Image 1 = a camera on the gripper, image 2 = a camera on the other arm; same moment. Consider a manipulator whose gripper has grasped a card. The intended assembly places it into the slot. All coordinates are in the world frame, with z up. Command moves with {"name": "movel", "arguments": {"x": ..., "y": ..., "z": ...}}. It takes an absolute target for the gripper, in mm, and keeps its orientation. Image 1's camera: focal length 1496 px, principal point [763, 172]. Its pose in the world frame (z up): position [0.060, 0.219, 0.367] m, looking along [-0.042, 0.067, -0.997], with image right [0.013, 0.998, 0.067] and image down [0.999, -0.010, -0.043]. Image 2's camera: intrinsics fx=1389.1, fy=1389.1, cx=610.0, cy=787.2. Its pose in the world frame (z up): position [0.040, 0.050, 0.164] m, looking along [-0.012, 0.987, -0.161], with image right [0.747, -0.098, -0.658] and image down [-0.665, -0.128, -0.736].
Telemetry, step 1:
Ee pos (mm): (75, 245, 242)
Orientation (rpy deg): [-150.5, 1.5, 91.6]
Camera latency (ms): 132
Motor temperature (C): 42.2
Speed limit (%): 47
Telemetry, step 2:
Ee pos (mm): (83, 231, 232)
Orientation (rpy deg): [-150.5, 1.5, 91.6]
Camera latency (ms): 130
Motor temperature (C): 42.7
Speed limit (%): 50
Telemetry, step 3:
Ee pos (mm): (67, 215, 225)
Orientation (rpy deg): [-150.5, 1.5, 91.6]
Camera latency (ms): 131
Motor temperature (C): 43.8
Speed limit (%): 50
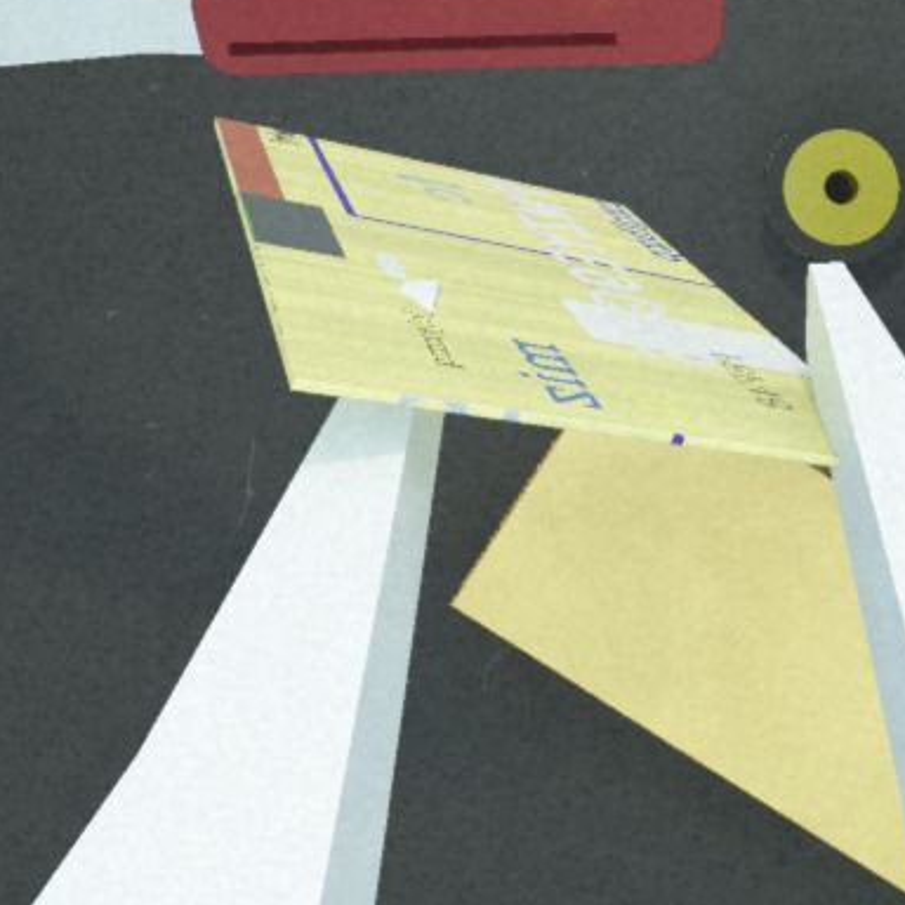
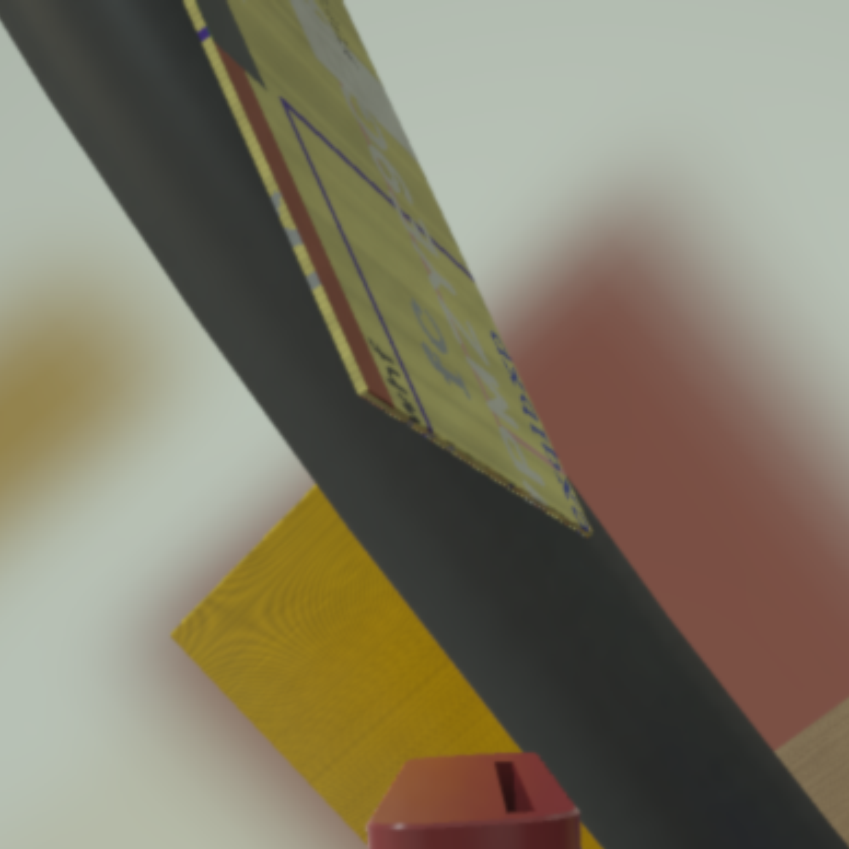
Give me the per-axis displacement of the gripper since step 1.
(-8, -30, -17)
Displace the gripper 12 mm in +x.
{"name": "movel", "arguments": {"x": 79, "y": 215, "z": 225}}
